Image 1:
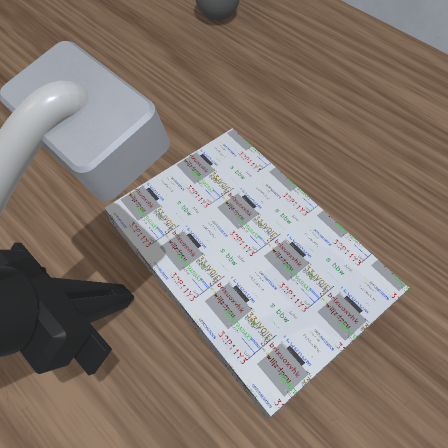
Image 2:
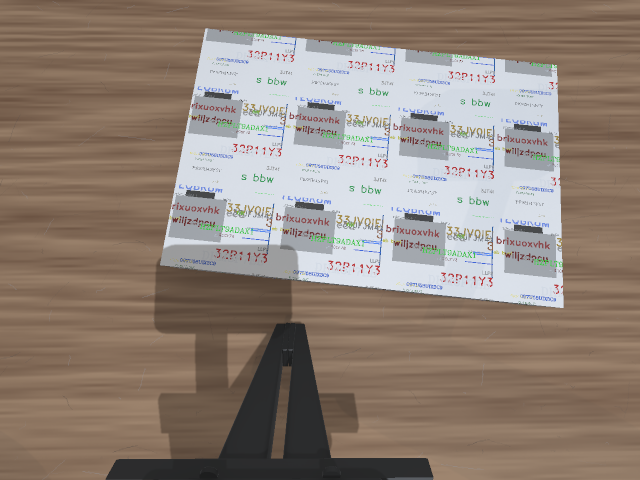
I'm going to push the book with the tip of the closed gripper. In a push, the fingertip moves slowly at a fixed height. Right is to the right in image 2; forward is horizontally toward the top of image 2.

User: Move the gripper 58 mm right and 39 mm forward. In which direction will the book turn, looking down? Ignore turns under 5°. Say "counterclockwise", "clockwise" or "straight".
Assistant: counterclockwise

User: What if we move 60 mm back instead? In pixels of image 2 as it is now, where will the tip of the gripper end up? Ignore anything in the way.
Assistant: (288, 462)

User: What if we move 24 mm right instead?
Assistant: (339, 330)
